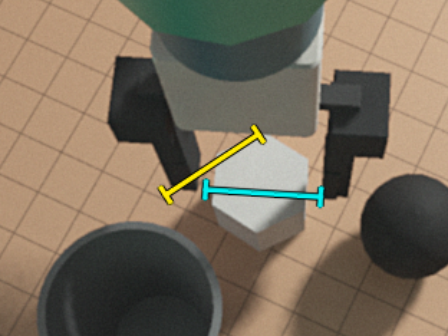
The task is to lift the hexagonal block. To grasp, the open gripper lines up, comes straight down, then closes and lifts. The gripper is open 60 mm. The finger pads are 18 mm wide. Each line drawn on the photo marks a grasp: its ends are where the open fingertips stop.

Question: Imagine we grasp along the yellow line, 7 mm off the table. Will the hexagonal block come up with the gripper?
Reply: No
